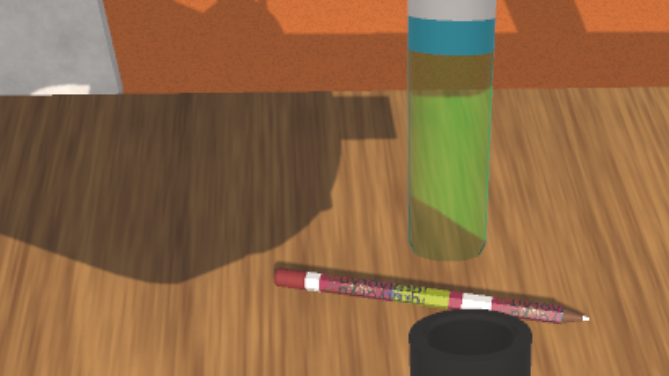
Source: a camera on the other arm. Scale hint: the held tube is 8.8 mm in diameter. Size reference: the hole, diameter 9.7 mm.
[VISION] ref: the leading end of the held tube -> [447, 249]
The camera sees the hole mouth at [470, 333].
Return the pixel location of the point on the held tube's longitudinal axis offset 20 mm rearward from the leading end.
[450, 61]

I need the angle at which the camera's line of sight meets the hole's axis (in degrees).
65°

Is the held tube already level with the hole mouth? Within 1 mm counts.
no

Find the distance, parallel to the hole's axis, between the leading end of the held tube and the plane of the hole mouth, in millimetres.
6.9 mm

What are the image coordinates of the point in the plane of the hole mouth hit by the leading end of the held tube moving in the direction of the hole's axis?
[447, 306]

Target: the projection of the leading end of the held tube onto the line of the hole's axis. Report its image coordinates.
[470, 274]

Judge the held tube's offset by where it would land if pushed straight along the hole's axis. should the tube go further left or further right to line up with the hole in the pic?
further right

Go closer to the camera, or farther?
Closer.

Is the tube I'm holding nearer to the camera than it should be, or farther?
It's farther than it should be.

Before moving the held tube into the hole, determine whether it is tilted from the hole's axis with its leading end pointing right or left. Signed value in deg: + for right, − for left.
-2

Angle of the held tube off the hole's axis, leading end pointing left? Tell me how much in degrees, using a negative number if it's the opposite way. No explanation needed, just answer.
+2
